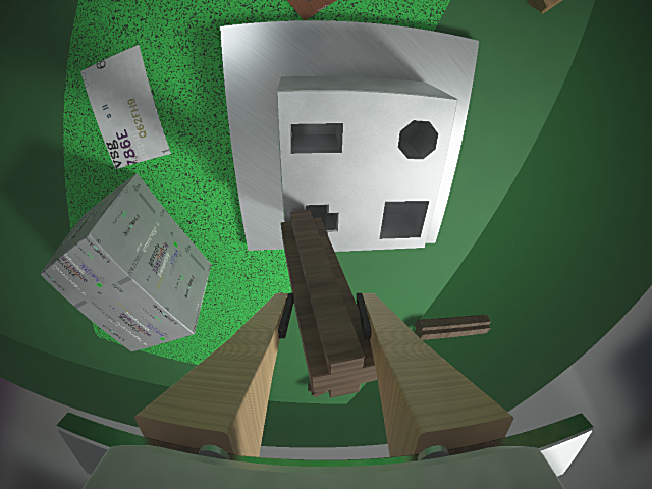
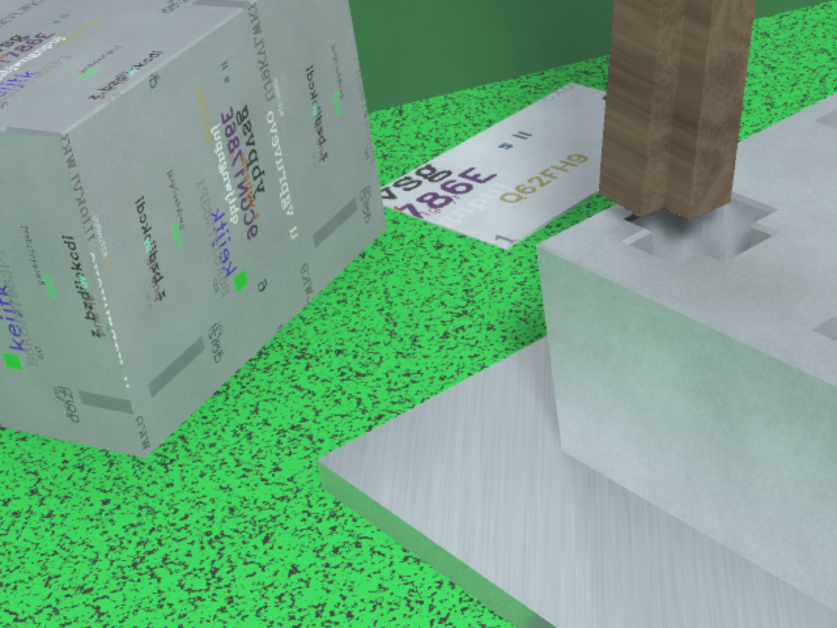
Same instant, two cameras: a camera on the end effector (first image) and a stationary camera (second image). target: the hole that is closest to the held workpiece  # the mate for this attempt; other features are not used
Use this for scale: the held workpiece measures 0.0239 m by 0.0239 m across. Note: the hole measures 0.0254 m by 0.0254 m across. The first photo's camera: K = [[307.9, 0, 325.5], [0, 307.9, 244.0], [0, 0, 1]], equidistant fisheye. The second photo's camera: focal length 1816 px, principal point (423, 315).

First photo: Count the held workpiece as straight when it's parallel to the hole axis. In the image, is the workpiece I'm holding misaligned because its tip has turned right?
No

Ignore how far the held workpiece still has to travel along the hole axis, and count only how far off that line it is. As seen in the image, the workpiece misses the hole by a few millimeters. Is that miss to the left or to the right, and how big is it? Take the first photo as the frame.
To the left, 10 mm

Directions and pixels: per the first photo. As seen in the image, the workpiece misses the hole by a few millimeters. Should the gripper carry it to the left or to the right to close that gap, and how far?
To the right, 10 mm

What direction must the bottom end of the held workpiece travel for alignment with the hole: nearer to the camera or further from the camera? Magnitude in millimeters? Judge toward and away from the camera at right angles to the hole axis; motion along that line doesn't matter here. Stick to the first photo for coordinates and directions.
Further, 1 mm

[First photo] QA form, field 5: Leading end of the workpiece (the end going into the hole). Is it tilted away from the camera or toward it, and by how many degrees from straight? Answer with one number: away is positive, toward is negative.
6°

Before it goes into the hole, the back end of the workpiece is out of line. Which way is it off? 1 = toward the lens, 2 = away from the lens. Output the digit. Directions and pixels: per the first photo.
1
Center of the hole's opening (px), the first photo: (316, 223)
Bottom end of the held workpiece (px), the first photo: (301, 227)
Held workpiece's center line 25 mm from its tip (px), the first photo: (307, 251)
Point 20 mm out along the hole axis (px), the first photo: (318, 243)
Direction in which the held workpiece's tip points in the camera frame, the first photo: [-0.21, -0.54, 0.82]
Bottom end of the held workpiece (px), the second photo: (664, 189)
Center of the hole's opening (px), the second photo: (700, 225)
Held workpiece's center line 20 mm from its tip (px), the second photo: (673, 94)
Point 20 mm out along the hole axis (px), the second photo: (693, 129)
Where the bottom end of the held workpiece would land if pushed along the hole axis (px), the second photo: (665, 210)
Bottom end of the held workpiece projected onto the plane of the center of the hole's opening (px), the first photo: (301, 223)
